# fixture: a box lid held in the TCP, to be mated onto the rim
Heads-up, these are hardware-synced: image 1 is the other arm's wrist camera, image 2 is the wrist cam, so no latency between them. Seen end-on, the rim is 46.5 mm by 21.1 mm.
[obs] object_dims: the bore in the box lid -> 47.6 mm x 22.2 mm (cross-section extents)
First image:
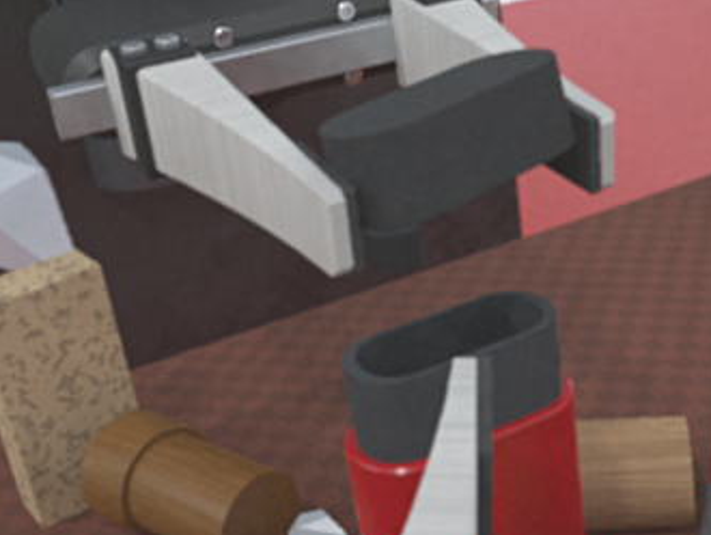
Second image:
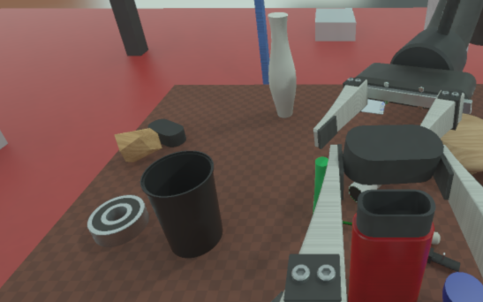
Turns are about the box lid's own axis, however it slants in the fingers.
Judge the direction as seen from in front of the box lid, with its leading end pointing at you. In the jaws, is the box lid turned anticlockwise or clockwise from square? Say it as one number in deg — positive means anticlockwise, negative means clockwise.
-8.3
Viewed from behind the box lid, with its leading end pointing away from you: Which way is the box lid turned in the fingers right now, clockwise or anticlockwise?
anticlockwise
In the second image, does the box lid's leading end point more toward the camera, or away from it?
away
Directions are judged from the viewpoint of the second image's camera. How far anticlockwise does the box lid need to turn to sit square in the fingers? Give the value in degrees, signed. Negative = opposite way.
-8.3
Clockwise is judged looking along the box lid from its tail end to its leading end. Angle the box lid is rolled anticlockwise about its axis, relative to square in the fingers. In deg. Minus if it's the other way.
8.3
